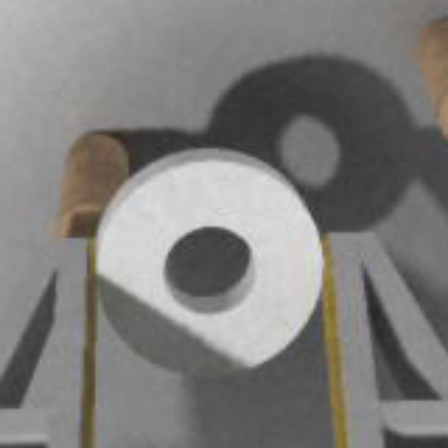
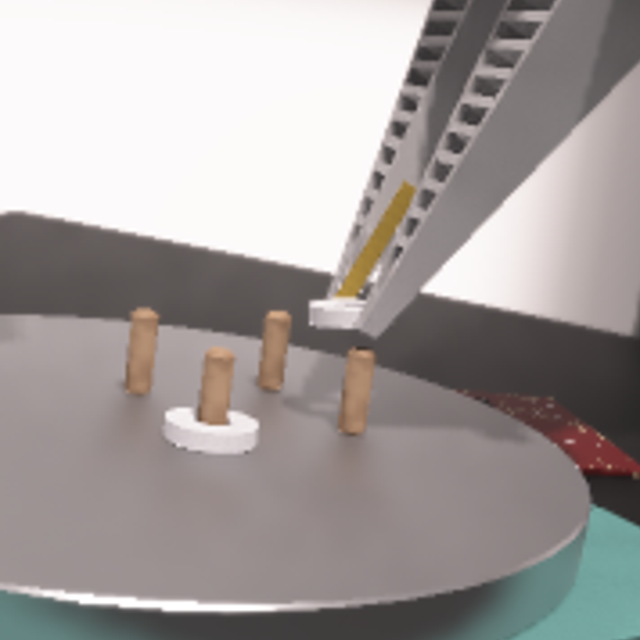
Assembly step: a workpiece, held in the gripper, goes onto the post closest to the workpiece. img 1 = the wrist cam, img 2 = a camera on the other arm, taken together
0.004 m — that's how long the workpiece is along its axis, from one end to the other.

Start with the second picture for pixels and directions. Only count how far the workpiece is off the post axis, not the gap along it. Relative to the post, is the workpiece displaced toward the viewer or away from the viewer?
Away from the viewer
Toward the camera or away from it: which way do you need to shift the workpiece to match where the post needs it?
Toward
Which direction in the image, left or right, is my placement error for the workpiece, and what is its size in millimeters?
Left, 3 mm
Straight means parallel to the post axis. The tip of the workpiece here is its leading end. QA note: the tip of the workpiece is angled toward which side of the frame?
Right
